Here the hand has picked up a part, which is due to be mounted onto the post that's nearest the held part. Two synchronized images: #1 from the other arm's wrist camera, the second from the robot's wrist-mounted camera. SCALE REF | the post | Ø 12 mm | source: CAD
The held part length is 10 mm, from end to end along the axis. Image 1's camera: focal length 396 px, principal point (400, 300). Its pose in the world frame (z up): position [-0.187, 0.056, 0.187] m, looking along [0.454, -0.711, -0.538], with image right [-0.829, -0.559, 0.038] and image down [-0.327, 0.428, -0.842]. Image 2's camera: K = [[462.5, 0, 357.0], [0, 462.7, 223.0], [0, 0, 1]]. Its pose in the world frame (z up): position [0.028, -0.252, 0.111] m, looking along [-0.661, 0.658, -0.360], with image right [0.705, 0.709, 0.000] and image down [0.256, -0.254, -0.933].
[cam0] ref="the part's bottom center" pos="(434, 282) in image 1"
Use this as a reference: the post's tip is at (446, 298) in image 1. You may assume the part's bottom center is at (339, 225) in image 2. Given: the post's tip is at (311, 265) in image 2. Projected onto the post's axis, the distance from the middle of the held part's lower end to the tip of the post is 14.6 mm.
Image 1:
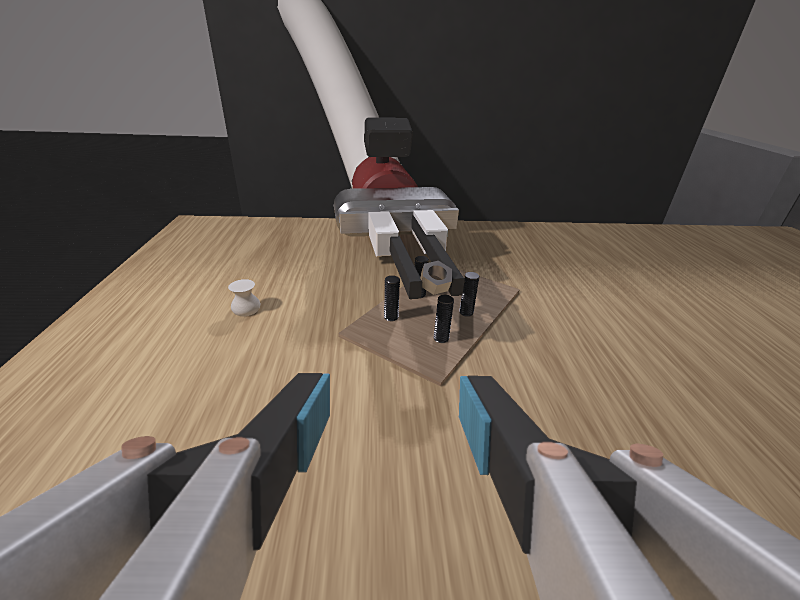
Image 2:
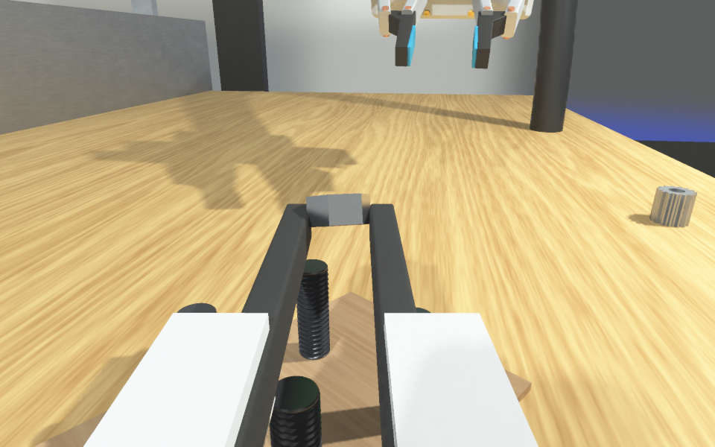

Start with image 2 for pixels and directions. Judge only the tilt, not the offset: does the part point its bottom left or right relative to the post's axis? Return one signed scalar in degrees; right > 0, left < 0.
1

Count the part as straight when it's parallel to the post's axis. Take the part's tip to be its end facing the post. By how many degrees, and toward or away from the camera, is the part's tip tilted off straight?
21 degrees, toward the camera.

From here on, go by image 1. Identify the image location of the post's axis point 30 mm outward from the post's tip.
(450, 260)

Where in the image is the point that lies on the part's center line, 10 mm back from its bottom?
(437, 272)

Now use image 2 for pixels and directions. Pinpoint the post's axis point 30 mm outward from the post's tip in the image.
(307, 183)

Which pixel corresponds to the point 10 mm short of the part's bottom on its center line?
(338, 196)

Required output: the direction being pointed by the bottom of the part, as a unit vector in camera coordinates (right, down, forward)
[0.05, 1.00, 0.01]

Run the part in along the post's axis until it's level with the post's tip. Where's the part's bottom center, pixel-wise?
(340, 264)

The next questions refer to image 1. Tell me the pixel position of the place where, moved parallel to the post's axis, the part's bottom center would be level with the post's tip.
(432, 300)
